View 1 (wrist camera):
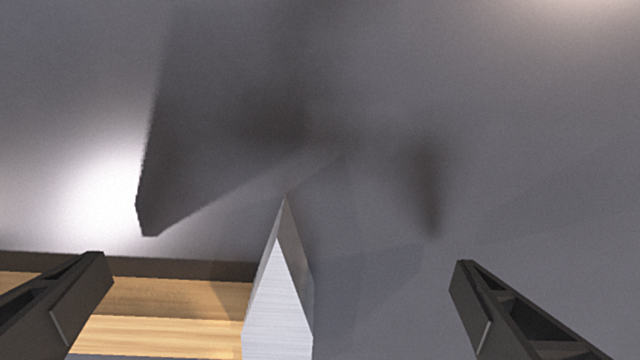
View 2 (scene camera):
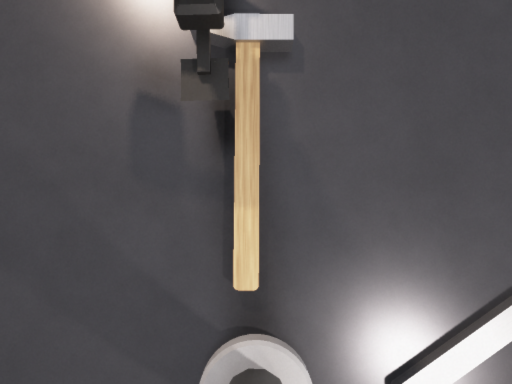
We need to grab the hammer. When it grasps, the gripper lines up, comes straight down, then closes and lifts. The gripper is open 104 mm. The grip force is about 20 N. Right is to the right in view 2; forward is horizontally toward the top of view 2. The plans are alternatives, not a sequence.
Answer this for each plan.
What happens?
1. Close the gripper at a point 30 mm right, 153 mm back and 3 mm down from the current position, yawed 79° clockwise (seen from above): It swings in the fingers, since they grip too far from its center of mass.
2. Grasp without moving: It's held firmly, and lifts cleanly.
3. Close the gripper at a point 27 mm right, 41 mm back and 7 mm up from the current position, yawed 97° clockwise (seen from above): The fingers miss it, and close on air.
